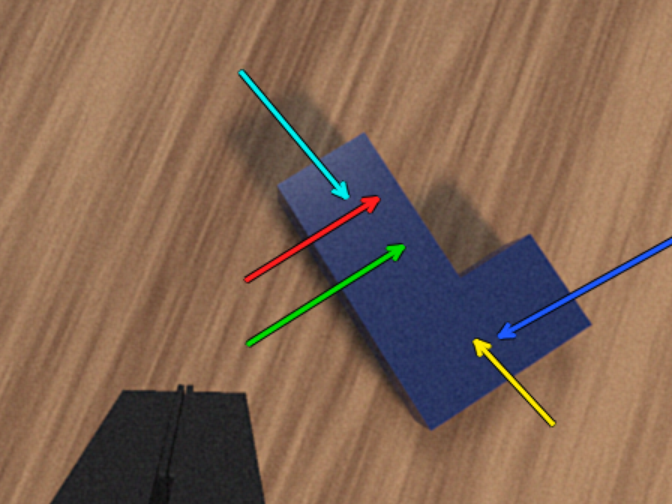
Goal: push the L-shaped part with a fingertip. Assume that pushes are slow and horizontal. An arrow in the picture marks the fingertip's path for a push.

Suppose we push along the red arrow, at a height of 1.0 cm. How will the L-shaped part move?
It slides, and turns clockwise by about 35° (seen from above).
